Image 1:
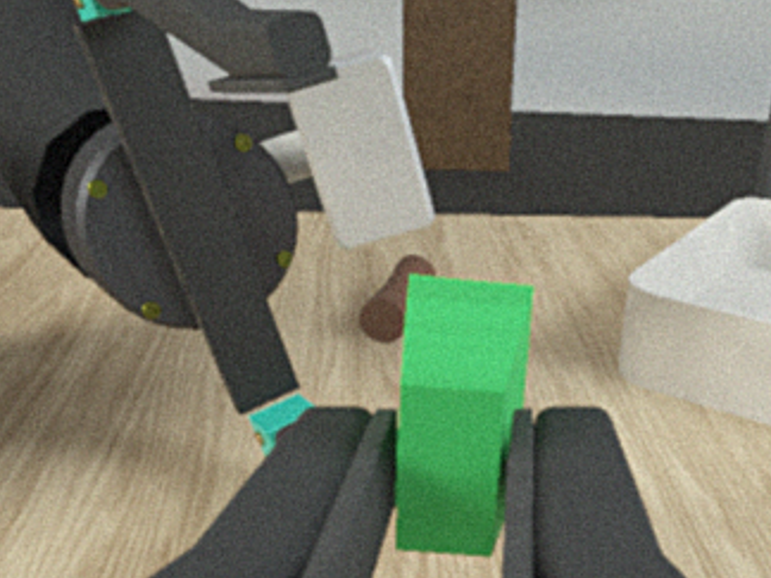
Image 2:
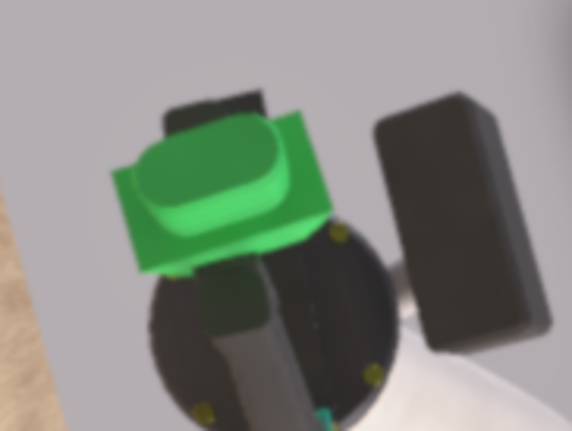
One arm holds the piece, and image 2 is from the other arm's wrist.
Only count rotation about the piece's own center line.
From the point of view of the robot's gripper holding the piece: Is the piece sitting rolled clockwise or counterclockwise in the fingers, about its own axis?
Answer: Clockwise
